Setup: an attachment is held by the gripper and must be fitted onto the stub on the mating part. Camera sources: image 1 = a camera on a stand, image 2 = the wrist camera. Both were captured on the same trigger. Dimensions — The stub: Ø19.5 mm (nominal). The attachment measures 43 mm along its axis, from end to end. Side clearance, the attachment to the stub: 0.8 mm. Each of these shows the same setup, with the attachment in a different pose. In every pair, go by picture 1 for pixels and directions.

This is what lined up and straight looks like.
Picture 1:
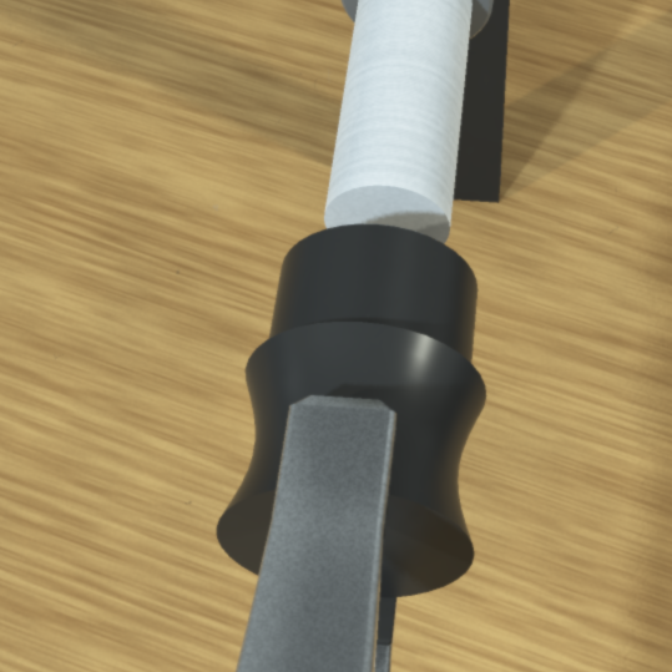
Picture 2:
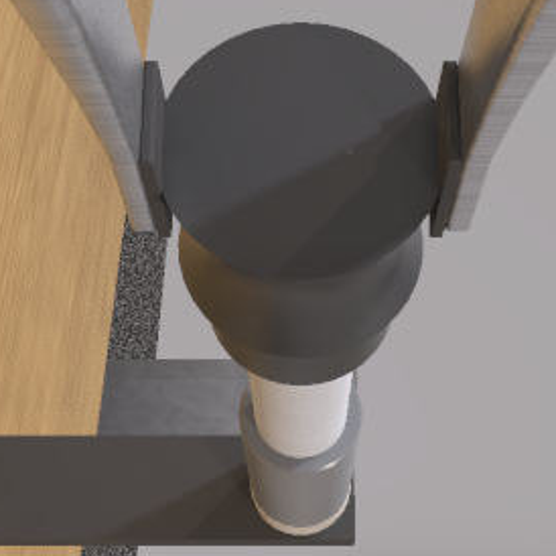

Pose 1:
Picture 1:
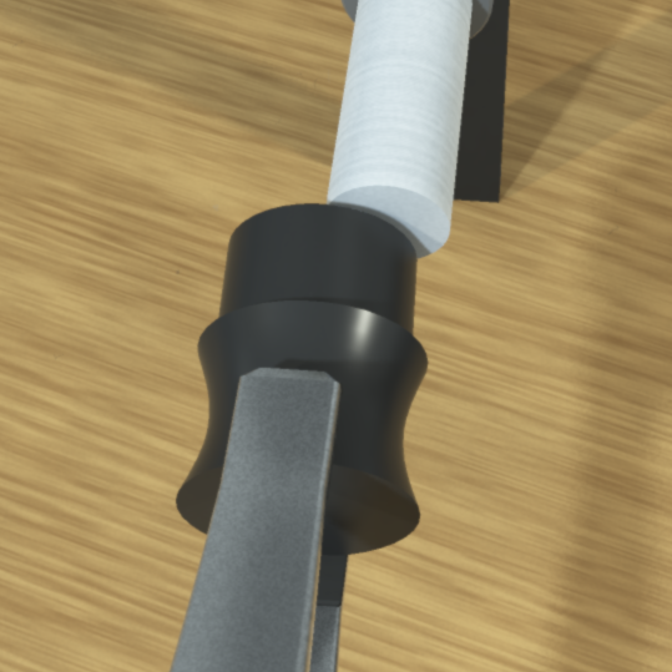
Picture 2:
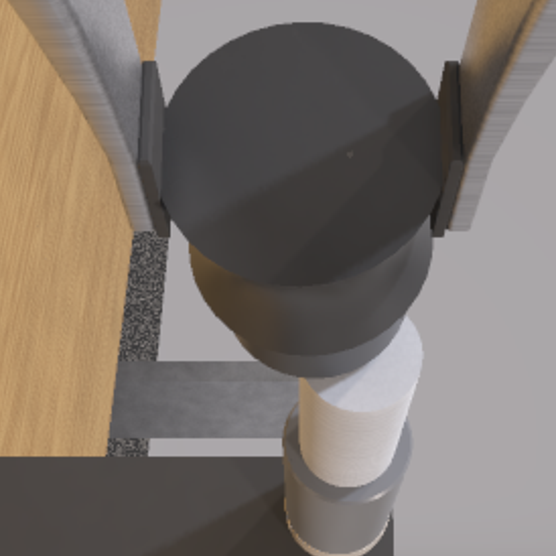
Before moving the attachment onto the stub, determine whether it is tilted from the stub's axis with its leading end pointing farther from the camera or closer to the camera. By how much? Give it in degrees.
2.9° closer
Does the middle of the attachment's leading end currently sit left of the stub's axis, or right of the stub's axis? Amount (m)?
0.009 m left
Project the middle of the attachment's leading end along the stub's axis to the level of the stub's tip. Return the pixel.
(324, 247)
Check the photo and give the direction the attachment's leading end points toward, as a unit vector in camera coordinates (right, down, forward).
[0.01, -0.85, 0.53]
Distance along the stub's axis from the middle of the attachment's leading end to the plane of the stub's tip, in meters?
0.002 m

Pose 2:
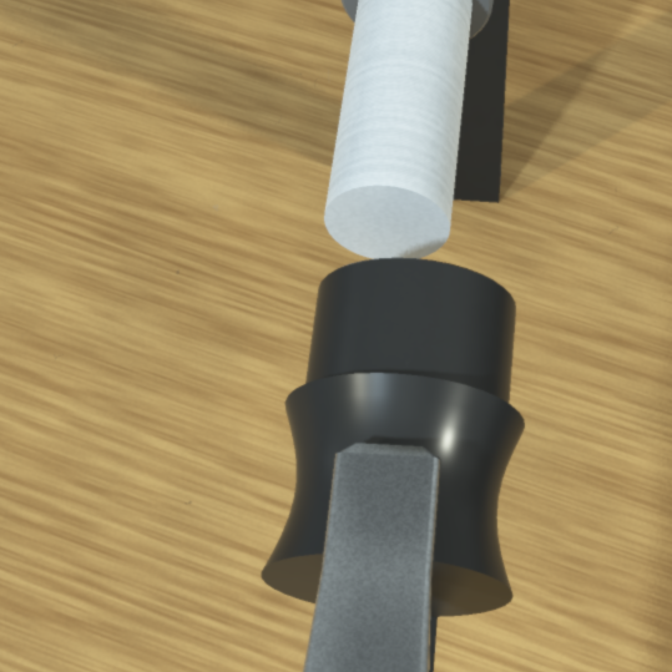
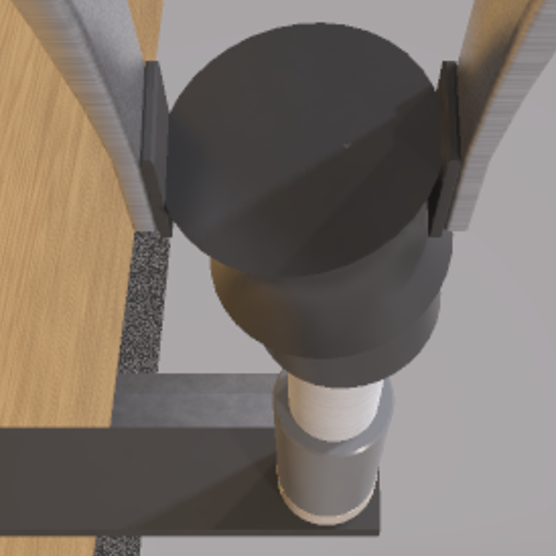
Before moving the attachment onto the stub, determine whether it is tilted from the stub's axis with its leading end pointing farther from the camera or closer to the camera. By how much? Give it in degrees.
10.0° closer
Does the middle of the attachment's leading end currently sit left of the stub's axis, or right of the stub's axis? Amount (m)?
0.006 m right
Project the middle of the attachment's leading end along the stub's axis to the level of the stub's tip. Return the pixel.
(425, 226)
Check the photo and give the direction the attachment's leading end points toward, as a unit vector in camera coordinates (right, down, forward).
[0.06, -0.90, 0.43]
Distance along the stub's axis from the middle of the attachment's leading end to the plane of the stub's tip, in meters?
0.014 m

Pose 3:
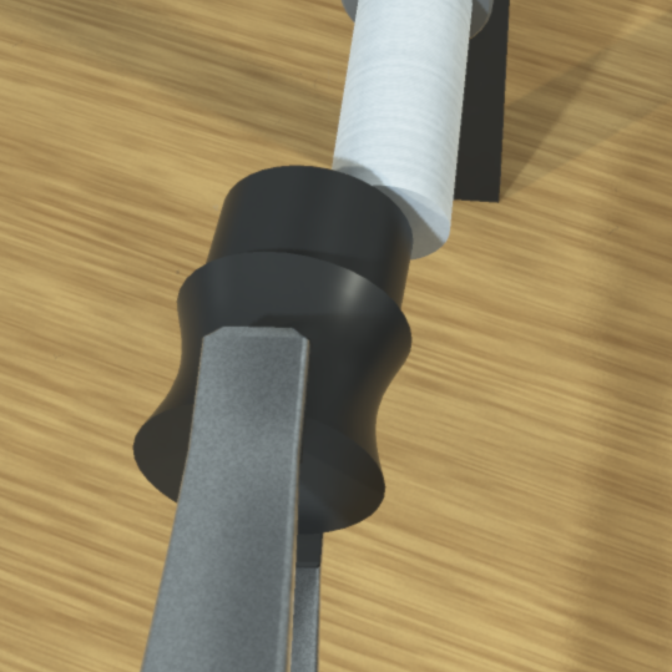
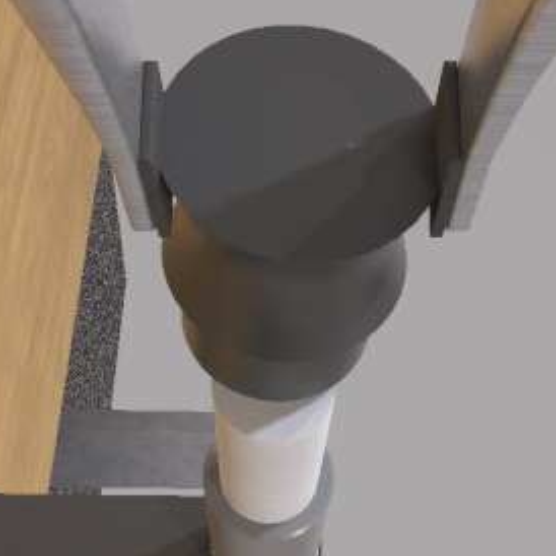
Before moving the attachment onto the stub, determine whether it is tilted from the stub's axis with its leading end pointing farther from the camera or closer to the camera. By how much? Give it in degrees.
2.3° farther
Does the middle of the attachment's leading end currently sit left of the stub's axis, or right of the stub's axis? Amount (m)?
0.010 m left
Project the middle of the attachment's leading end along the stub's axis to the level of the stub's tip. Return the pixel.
(319, 219)
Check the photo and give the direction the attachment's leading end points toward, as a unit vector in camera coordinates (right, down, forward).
[0.10, -0.78, 0.62]
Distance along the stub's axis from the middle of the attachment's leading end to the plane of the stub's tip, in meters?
0.002 m

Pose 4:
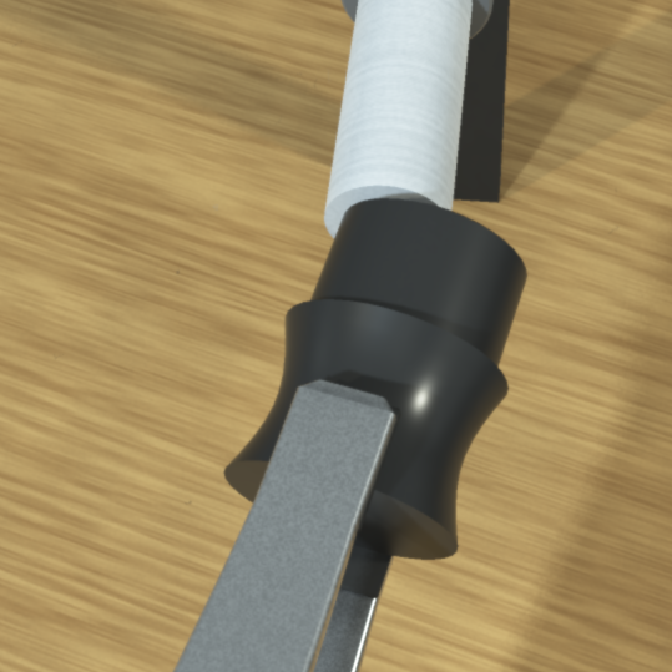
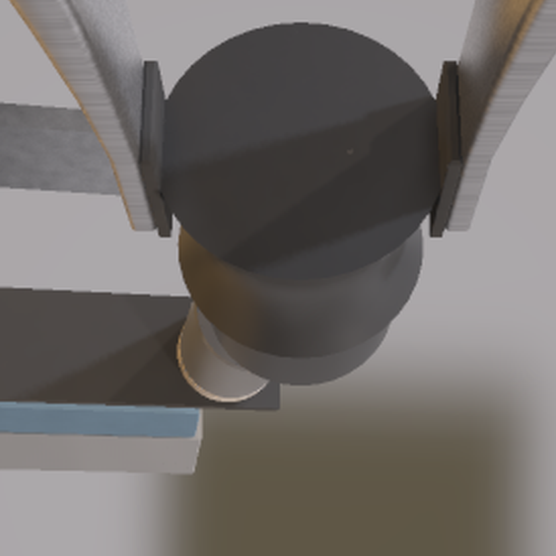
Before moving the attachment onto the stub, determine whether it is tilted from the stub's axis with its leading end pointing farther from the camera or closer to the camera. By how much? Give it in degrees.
11.0° closer
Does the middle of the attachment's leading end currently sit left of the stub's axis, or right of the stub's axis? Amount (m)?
0.008 m right
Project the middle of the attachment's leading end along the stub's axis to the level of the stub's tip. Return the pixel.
(437, 226)
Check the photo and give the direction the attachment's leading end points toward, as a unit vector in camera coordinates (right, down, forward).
[0.28, -0.86, 0.42]
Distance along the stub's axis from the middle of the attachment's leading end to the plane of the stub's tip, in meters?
0.004 m
